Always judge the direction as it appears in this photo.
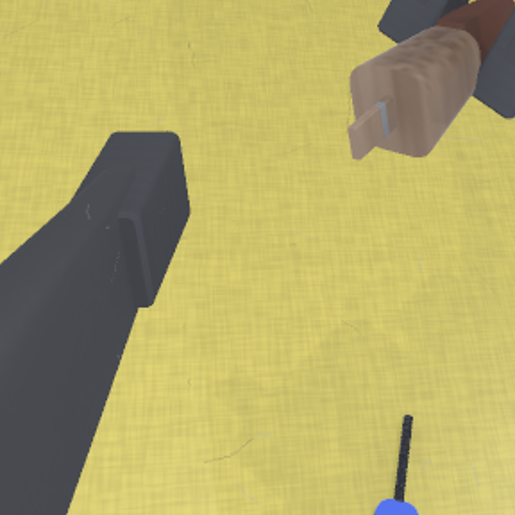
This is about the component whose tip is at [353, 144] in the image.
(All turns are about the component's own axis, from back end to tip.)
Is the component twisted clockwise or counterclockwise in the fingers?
counterclockwise

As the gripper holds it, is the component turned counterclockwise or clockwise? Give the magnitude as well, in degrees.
counterclockwise, 27.2 deg
